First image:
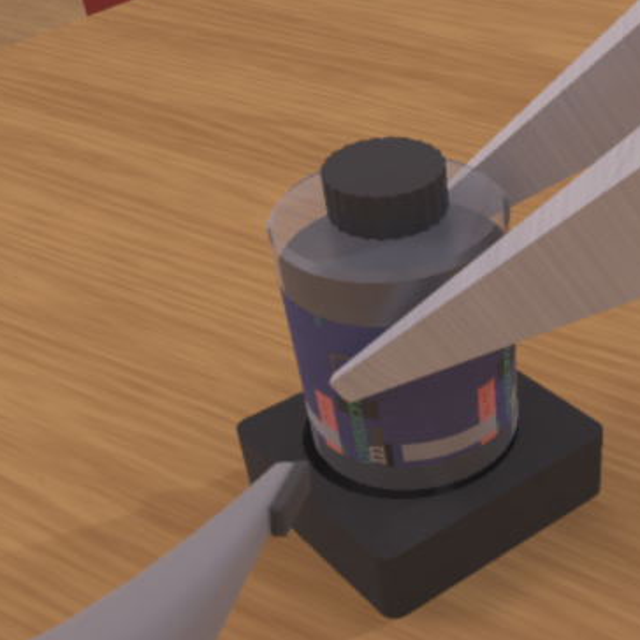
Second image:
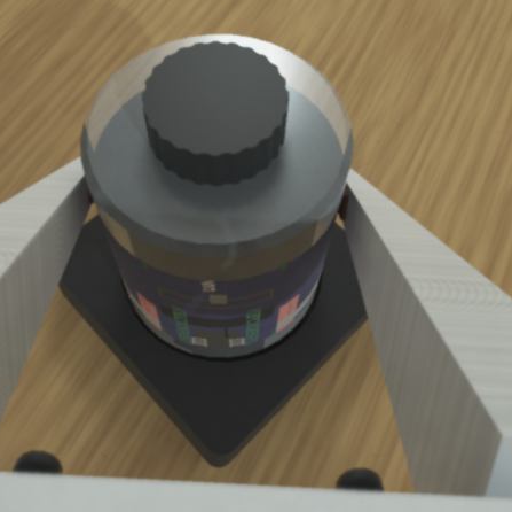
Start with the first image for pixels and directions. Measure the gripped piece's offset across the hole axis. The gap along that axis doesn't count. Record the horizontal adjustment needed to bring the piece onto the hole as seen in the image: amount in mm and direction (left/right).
2 mm left

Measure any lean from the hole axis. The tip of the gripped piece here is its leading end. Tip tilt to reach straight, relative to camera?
3.0° toward the camera.

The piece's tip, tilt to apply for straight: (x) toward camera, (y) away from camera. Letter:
x
